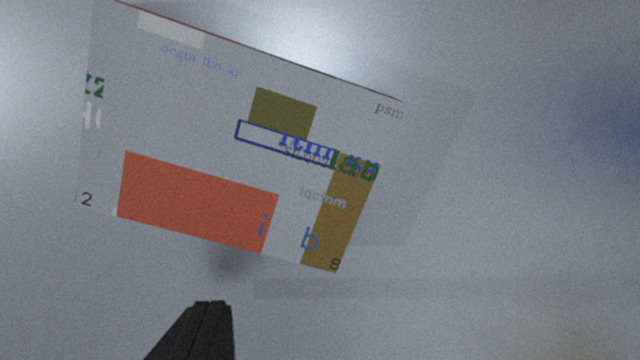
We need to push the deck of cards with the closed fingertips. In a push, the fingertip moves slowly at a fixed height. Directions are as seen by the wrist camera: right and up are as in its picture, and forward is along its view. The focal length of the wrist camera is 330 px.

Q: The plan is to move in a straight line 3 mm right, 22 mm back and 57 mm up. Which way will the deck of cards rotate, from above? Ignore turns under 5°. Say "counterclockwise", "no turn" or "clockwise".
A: clockwise
